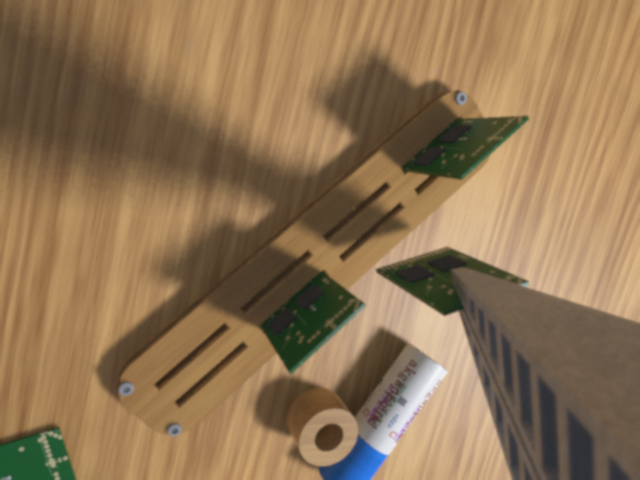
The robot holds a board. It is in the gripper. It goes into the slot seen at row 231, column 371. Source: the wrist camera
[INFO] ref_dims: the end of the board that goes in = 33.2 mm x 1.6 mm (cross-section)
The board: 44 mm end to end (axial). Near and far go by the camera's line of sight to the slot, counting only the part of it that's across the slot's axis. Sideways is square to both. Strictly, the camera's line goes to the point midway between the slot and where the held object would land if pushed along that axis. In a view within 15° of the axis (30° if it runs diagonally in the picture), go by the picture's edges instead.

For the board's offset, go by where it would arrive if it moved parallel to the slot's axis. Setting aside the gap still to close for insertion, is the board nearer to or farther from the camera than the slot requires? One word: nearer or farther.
farther
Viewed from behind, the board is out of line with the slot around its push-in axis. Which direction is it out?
Clockwise
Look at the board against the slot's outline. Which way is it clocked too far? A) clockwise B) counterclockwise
A
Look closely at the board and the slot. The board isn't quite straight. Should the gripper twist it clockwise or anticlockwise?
anticlockwise
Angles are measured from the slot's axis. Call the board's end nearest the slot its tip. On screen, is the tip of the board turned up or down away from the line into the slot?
up
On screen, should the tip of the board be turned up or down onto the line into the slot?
down
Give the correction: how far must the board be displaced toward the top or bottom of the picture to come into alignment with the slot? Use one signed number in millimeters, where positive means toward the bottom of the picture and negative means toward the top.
-3.5 mm
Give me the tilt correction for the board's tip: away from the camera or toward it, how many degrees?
Away from the camera, 3°
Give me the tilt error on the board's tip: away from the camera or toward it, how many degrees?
Toward the camera, 3°
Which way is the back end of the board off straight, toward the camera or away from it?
Away from the camera, by 3°.
